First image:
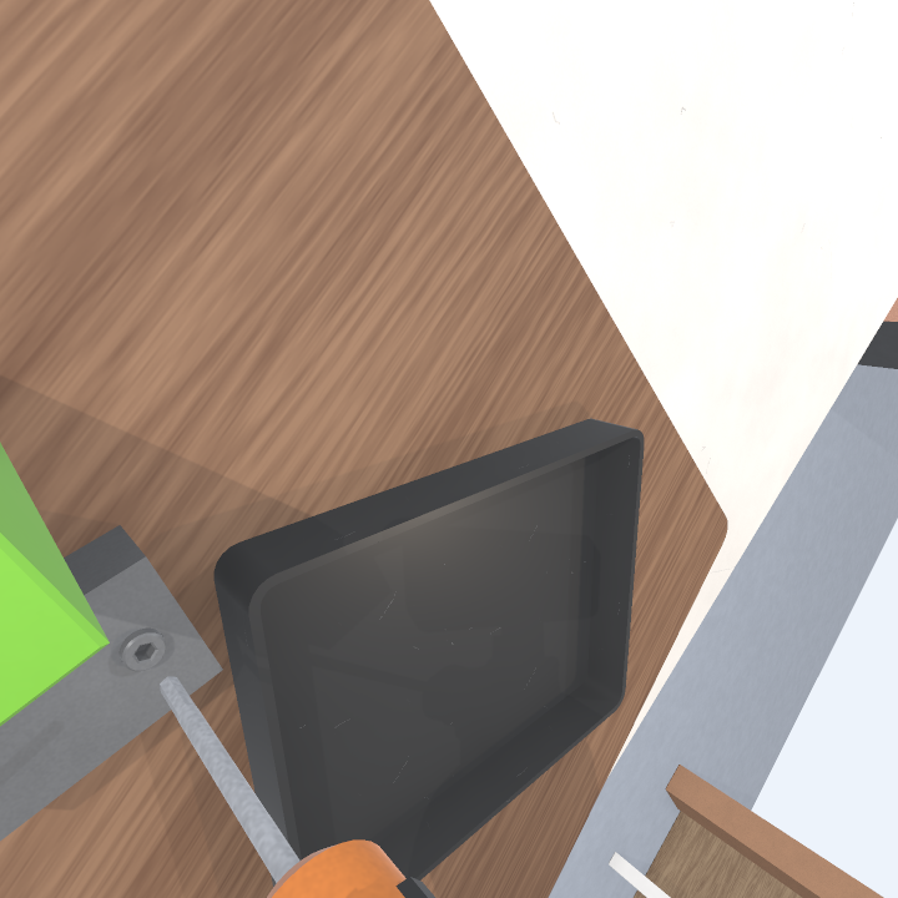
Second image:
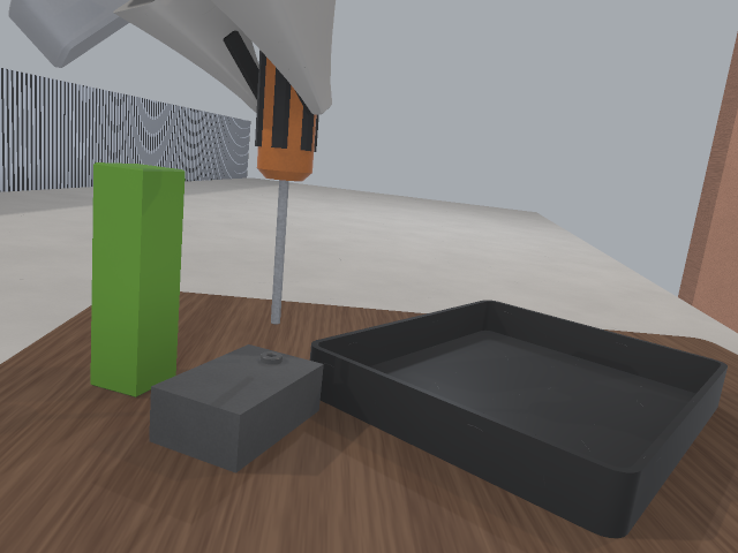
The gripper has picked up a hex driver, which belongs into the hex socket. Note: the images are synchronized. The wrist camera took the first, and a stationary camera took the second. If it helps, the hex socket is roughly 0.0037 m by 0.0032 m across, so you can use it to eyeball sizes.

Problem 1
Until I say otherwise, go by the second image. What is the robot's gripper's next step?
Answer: Turn the hex driver 21 degrees anticlockwise, as seen from its tail end. Then guide it straight in.
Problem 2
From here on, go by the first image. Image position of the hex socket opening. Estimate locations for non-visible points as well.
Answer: [145, 653]
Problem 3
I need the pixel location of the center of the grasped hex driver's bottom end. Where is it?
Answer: [168, 683]
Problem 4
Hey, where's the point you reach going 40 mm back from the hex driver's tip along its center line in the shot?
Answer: [269, 841]
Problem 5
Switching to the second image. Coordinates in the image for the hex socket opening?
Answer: [271, 354]
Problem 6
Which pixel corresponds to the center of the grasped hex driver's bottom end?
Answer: [275, 323]
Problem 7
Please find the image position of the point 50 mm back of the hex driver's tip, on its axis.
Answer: [284, 179]
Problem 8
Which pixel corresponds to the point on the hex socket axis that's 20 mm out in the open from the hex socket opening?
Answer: [276, 300]
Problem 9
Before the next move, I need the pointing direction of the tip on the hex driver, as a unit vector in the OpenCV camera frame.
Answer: [-0.09, 0.98, 0.19]
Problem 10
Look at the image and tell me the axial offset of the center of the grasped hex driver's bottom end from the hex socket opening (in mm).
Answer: 12 mm
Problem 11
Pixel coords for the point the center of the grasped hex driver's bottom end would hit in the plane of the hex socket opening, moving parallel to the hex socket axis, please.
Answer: [272, 354]
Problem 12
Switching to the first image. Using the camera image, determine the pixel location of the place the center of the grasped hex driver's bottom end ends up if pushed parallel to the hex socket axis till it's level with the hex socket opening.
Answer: [148, 652]
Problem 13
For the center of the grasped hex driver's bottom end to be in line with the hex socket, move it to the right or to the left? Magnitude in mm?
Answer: 0 mm
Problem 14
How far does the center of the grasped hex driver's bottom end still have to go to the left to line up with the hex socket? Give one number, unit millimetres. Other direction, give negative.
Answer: 0
